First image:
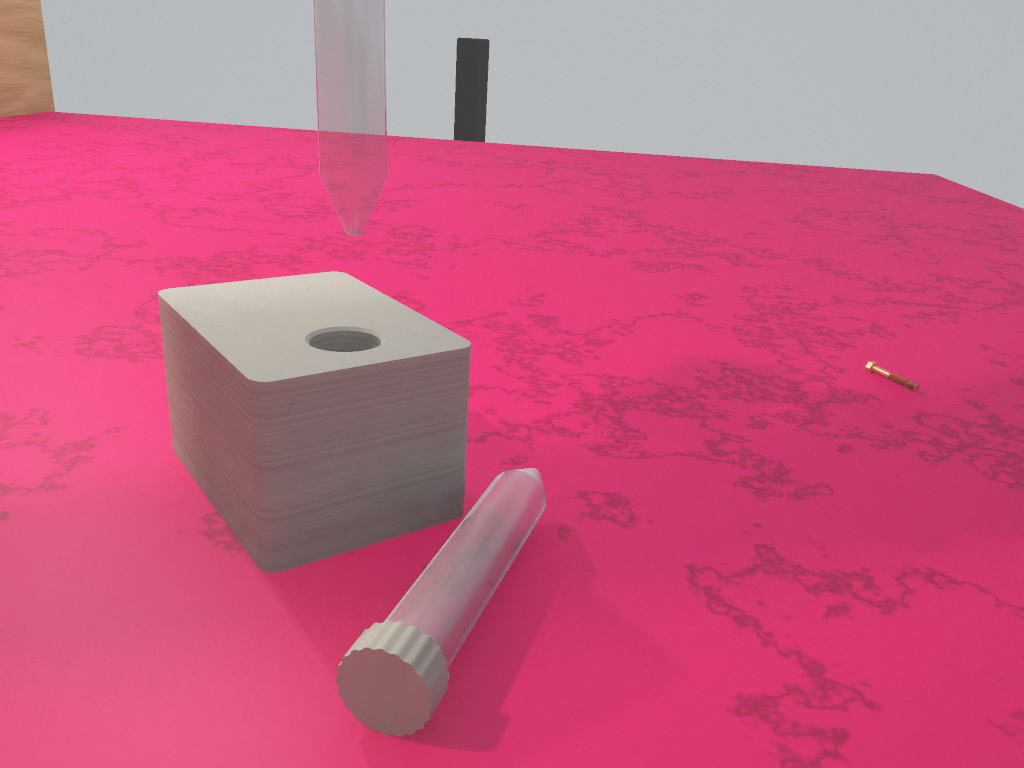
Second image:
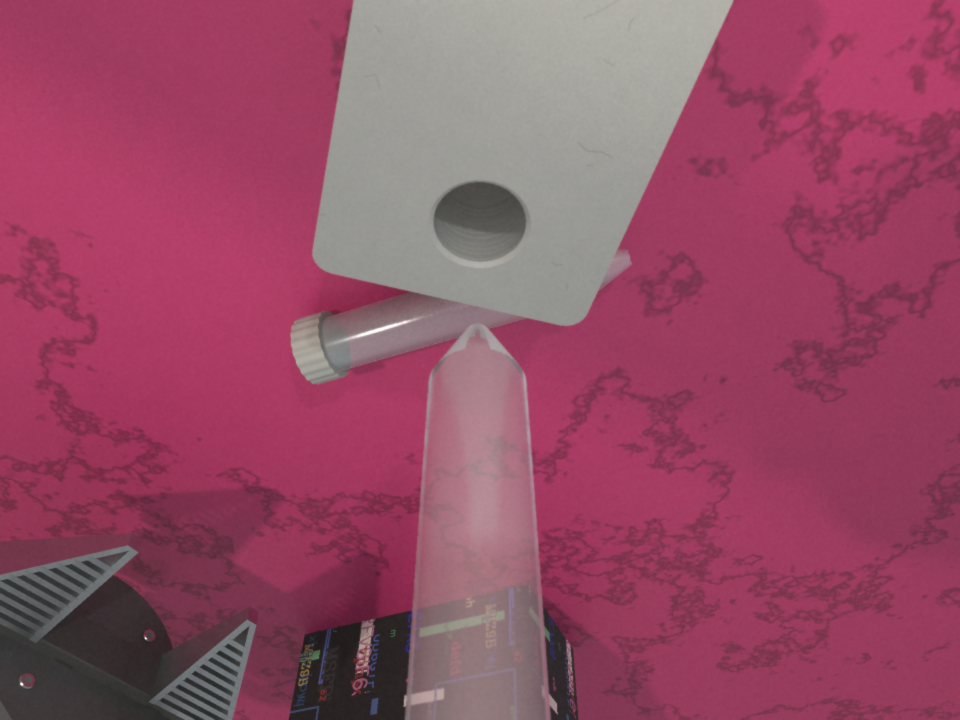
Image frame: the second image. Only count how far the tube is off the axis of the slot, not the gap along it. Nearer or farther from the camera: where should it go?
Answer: nearer
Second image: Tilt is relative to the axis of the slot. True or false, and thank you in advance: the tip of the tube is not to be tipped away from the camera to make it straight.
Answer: True
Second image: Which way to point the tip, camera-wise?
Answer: Toward the camera.
